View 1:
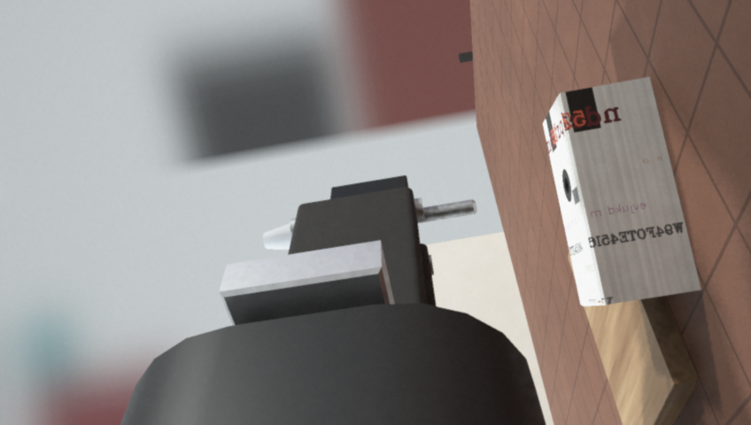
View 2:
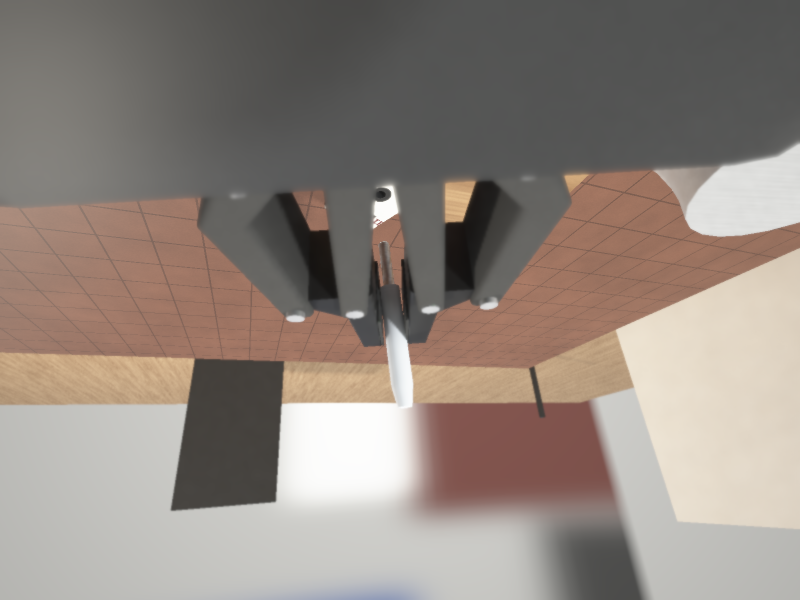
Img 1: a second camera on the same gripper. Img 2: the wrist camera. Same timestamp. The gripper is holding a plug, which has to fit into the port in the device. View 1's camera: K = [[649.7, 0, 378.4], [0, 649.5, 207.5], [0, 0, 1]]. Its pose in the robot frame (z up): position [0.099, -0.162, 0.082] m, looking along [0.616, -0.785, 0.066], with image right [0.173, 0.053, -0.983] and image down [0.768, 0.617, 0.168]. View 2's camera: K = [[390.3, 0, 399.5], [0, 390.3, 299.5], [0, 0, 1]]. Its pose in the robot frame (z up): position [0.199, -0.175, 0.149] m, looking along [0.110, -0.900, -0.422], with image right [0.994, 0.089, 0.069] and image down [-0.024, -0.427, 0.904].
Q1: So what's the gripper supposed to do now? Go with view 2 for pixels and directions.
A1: Swing the plug's tail end 4° left and 6° closer to the camera, pivoting on its tip. Move the plug 0.24 cm farther from the camera. Then push it straight in.
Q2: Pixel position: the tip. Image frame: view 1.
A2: x=475, y=206
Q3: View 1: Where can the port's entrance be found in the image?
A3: x=566, y=185
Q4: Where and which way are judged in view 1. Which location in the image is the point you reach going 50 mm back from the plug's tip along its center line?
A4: x=297, y=235
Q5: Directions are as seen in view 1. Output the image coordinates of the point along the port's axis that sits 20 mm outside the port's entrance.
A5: x=492, y=198
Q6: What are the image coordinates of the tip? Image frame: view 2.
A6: x=383, y=242
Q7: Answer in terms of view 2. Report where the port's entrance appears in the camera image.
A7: x=380, y=194
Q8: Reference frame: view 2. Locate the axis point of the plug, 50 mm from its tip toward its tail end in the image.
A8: x=401, y=377
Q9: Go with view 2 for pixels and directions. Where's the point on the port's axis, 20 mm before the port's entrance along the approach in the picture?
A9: x=382, y=235
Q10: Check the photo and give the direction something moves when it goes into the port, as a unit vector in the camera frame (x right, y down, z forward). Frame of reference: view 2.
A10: [-0.07, -0.90, 0.42]
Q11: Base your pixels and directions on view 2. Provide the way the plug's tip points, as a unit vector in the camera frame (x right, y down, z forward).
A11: [-0.13, -0.94, 0.33]
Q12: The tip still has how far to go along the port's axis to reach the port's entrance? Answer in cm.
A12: 2.48 cm
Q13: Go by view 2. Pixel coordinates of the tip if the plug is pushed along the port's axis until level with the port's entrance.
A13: x=380, y=190
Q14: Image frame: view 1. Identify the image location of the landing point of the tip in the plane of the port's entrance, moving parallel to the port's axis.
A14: x=569, y=190
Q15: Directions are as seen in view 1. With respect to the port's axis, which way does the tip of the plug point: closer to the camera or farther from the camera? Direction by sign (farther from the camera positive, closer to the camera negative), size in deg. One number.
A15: -7
